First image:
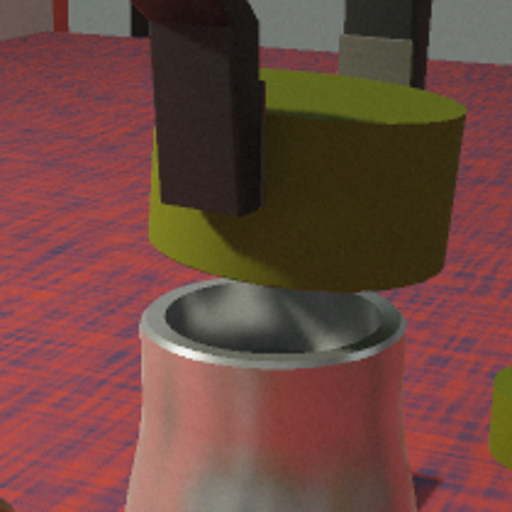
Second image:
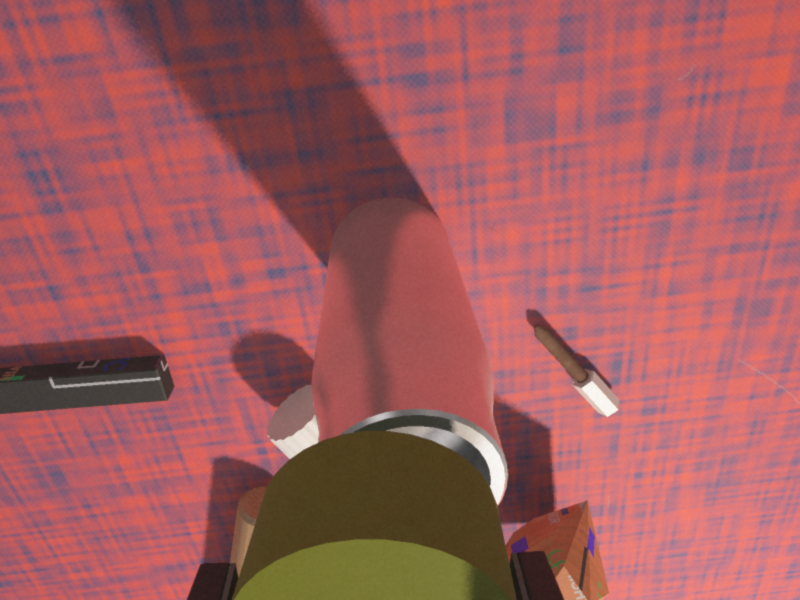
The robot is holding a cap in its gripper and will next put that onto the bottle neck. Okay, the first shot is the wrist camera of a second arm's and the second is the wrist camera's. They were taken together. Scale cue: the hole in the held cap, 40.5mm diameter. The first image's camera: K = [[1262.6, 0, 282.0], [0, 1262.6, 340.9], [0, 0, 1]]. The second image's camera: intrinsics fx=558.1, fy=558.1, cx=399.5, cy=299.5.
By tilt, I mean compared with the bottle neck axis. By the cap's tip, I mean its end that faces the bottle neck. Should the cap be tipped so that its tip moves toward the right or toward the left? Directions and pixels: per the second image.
Its tip should move toward the left.
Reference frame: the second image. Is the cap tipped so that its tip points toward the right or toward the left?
Its tip points toward the right.
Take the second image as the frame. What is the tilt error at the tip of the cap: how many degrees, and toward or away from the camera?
3° away from the camera
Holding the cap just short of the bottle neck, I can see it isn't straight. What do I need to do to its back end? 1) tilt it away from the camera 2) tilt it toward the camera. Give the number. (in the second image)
1
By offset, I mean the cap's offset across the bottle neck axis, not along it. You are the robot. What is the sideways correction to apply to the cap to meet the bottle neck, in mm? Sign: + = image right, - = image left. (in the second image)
+6.5 mm
